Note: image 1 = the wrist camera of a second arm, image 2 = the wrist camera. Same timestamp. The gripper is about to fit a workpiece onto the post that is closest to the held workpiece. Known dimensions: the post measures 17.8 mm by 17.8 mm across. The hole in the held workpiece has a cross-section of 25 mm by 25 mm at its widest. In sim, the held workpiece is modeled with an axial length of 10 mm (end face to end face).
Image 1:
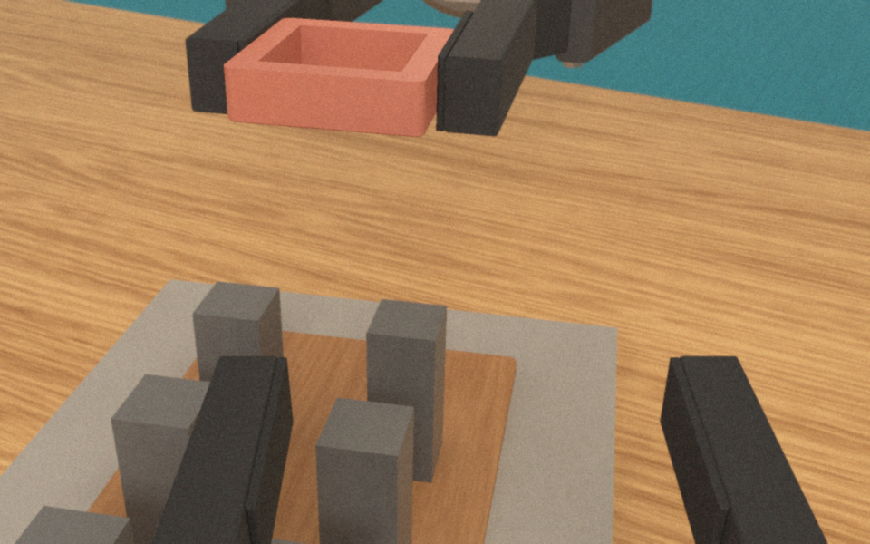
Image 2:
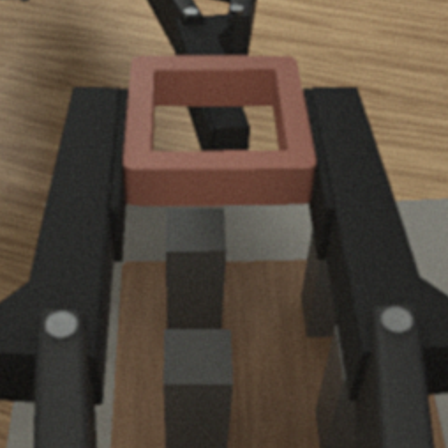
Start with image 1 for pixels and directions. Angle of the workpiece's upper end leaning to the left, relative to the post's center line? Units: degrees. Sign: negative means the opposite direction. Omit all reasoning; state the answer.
0

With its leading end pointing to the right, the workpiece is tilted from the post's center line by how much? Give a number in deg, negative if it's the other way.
0

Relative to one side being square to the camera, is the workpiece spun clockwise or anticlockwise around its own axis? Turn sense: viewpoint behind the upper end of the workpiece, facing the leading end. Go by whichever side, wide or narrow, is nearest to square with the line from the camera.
Clockwise

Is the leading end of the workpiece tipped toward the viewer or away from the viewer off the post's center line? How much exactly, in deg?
0°

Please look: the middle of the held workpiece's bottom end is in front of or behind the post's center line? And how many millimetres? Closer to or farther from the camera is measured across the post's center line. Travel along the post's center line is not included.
Behind, 0.4 mm

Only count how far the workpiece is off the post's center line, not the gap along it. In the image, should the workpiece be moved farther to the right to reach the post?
Yes

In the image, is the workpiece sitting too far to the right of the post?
No
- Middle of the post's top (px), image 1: [366, 425]
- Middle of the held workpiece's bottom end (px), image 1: [348, 98]
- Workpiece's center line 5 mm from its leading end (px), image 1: [347, 71]
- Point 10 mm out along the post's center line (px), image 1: [365, 387]
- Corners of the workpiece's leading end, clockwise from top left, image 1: [225, 121], [286, 65], [455, 77], [423, 138]
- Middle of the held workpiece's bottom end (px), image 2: [215, 145]
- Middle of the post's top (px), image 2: [197, 356]
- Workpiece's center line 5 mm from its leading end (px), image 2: [216, 126]
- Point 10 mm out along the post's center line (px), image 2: [198, 334]
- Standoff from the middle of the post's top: 74.2 mm
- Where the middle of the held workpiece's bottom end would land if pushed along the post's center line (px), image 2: [207, 355]
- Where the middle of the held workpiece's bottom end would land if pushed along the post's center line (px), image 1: [354, 424]
